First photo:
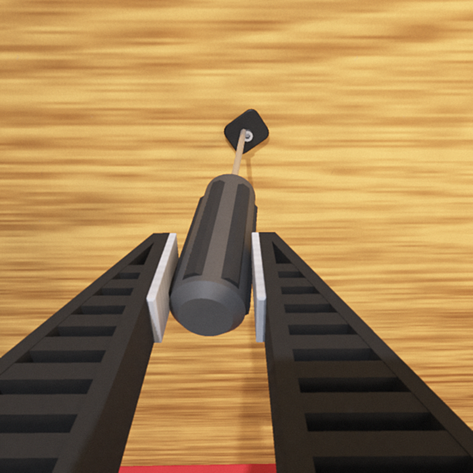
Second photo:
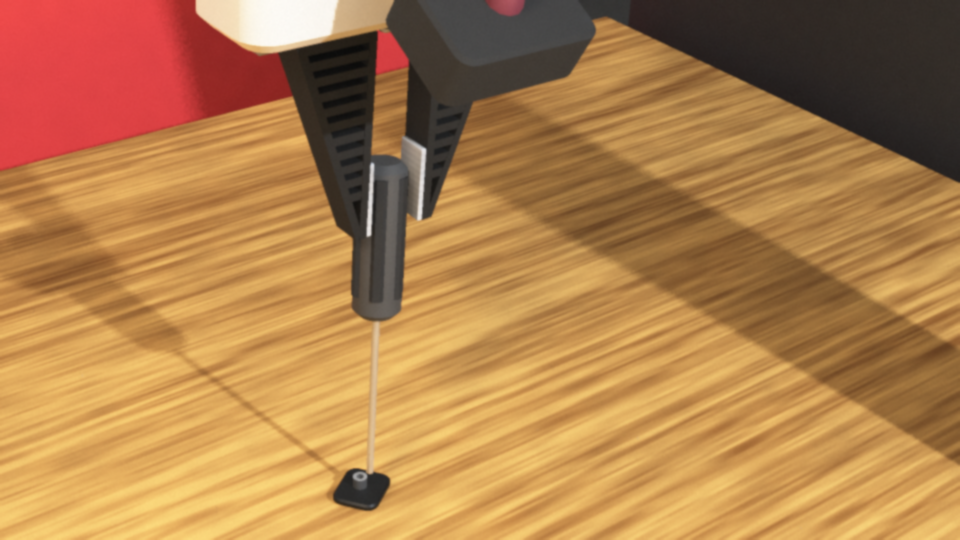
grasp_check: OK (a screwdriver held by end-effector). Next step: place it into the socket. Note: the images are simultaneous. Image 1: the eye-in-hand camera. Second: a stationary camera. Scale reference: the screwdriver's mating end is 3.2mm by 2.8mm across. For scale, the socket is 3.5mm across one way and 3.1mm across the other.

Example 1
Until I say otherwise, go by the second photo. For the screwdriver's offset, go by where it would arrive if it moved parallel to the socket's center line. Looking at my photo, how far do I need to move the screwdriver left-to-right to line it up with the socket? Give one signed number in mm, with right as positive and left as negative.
-4 mm
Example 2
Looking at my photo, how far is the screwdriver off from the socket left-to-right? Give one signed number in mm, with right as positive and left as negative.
+4 mm
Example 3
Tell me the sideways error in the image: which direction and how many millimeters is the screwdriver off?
Right, 4 mm
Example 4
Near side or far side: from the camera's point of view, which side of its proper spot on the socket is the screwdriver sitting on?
Near side
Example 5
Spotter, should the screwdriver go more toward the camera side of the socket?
No
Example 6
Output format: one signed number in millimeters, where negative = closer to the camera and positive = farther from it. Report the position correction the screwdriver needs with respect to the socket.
2
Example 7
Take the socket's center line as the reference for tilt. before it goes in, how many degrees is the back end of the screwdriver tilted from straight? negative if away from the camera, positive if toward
-8°
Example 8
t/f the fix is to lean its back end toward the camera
true
